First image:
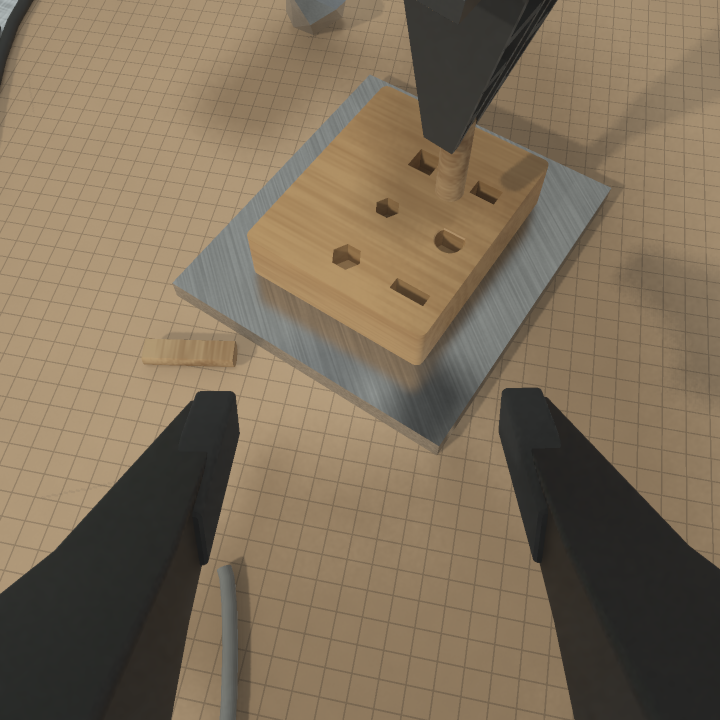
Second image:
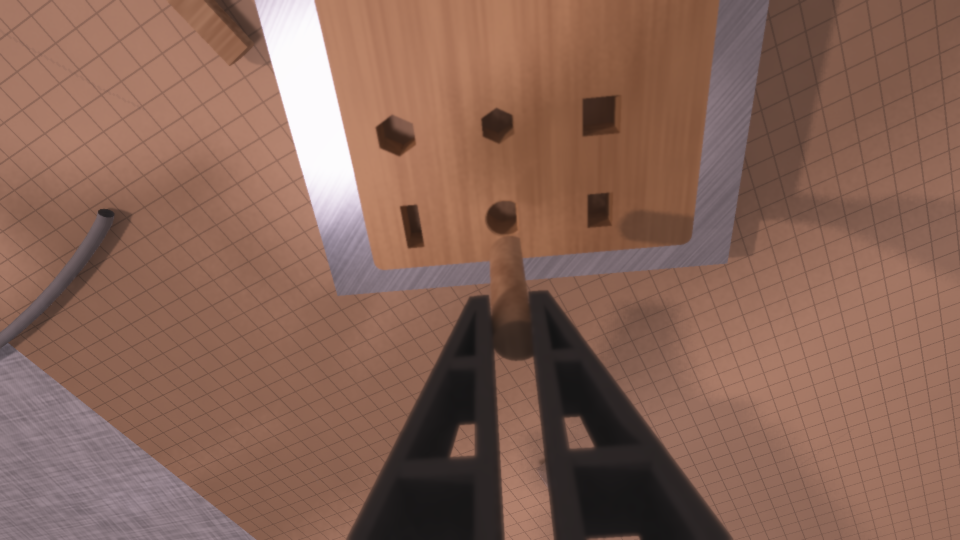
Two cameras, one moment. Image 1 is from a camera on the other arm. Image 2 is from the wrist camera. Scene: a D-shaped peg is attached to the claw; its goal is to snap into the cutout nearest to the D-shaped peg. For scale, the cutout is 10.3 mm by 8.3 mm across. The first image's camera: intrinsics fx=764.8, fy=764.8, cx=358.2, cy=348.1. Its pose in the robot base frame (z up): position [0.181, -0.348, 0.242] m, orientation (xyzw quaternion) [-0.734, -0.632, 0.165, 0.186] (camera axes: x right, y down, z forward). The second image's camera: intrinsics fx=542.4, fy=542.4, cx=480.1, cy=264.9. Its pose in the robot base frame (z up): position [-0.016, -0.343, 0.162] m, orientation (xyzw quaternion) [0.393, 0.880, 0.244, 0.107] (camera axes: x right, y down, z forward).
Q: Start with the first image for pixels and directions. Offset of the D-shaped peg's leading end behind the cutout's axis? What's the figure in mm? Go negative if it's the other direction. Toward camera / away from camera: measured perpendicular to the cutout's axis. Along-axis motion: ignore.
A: 1
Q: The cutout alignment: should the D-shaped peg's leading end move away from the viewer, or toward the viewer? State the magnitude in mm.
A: 1 mm toward
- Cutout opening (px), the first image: (449, 240)
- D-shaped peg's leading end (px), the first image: (449, 190)
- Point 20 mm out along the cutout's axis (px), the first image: (455, 202)
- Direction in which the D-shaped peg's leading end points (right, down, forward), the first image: [0.01, 0.48, 0.88]
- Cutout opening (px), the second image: (505, 218)
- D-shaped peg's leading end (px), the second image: (509, 253)
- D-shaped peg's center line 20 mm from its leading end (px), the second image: (514, 303)
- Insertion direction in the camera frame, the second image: [0.00, -0.51, 0.86]
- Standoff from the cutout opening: 24 mm
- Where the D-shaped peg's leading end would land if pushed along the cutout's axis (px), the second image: (505, 209)
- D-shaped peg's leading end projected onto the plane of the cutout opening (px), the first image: (442, 236)
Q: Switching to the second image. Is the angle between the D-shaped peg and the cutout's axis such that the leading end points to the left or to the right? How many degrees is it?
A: 0°
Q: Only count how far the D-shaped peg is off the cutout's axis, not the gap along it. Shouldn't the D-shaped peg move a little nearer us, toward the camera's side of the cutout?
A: No
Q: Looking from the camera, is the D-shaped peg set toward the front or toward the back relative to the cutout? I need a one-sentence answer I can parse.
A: It is set toward the front.
